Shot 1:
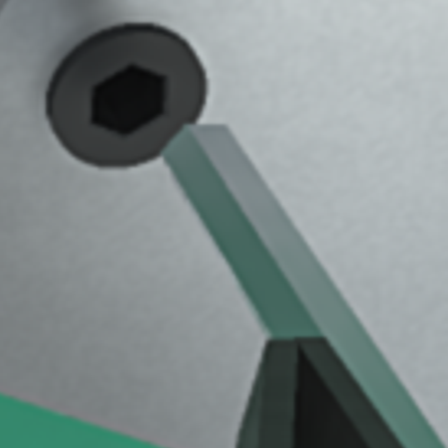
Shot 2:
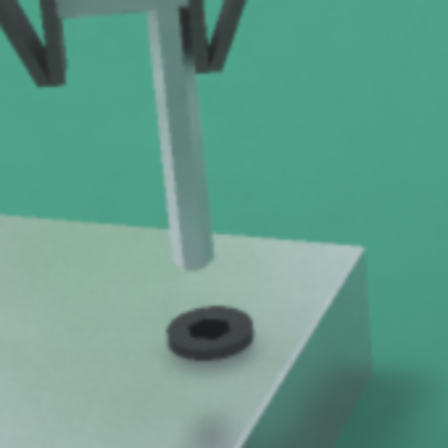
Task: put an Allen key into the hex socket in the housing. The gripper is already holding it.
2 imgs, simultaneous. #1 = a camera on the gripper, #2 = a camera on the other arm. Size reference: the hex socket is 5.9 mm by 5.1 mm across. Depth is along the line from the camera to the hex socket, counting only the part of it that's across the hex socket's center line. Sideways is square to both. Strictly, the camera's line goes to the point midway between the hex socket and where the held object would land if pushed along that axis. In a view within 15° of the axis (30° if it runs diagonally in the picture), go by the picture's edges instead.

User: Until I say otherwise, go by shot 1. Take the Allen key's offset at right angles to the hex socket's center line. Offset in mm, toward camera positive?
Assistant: 1.0 mm
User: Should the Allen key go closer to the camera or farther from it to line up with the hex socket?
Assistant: Farther
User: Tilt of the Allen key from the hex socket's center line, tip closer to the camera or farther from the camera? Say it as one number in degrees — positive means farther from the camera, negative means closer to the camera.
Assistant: 0
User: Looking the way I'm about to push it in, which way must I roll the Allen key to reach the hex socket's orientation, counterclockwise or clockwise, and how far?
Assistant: Clockwise, 21°.
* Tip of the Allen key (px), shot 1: (197, 150)
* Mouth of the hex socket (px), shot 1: (129, 102)
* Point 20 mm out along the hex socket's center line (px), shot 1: (221, 254)
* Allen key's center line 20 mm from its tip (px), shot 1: (307, 322)
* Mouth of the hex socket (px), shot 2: (209, 327)
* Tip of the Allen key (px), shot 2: (194, 262)
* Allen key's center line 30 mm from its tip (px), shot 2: (171, 39)
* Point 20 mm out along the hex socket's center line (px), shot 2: (195, 186)
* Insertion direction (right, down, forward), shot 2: [0.05, 0.91, 0.41]
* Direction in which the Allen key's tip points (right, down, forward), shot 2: [0.05, 0.91, 0.41]
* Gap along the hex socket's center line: 10.6 mm
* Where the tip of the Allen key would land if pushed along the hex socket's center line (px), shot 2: (201, 336)
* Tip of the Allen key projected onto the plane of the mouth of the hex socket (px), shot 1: (149, 76)
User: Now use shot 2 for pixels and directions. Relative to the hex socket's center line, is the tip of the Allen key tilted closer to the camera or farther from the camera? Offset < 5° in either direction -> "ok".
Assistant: ok
